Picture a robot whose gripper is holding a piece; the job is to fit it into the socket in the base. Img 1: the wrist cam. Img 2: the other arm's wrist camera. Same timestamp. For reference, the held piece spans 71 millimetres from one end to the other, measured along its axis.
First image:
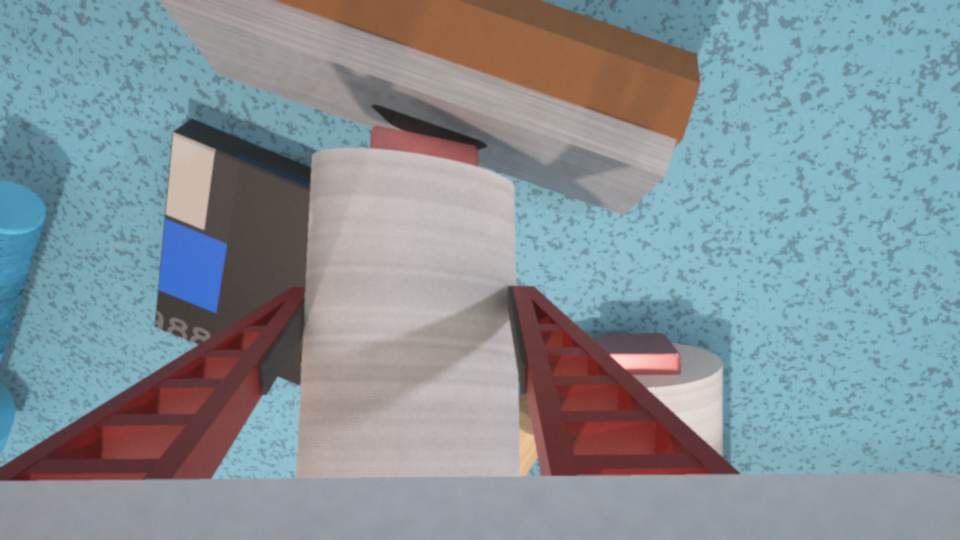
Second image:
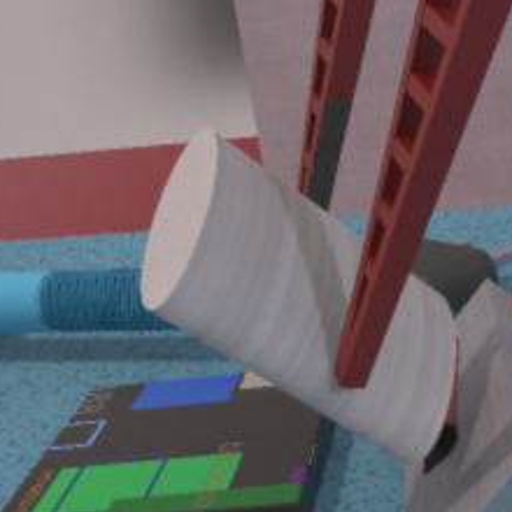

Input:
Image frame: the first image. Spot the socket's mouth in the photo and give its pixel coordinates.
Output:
[429, 131]
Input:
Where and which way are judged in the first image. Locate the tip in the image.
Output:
[419, 143]
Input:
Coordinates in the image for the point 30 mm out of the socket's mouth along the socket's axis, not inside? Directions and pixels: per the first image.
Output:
[383, 257]
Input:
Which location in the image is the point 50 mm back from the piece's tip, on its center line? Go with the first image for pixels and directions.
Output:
[416, 385]
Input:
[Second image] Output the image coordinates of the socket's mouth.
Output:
[439, 437]
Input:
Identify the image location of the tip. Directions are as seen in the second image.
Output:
[443, 388]
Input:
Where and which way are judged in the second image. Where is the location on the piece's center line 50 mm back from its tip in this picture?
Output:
[265, 271]
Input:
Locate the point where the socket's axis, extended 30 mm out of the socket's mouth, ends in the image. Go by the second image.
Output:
[325, 362]
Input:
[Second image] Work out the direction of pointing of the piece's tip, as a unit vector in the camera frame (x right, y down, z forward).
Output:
[0.70, 0.48, 0.53]
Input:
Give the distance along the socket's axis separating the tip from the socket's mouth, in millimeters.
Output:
6.2 mm
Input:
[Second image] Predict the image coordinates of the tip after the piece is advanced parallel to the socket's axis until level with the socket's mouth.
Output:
[466, 404]
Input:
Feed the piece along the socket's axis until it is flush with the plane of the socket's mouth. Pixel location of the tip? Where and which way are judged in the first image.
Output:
[429, 117]
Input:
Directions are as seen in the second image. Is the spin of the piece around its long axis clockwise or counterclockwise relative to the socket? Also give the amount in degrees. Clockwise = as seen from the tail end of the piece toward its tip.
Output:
Clockwise, 25°
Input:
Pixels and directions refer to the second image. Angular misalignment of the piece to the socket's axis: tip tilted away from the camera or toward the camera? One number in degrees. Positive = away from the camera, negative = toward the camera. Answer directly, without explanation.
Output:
21
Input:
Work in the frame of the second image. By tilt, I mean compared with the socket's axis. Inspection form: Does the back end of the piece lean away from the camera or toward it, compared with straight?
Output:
The back end leans 21° toward the camera.
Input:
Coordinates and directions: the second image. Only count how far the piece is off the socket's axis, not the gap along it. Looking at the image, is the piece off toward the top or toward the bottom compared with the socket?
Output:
It's off toward the top of the image.
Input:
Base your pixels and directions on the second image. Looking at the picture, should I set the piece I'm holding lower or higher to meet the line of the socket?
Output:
lower
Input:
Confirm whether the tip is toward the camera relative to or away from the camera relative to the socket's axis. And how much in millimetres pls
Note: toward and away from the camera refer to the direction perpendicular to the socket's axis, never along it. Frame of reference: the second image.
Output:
Toward, 3.4 mm
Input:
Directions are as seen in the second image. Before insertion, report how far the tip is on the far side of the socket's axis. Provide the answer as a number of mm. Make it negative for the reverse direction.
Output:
-3.4
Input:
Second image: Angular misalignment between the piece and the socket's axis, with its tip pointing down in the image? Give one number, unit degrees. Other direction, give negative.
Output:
0
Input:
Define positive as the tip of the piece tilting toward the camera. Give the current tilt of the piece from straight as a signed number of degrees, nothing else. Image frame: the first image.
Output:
-10
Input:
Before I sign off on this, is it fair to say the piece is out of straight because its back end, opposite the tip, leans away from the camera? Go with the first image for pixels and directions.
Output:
No
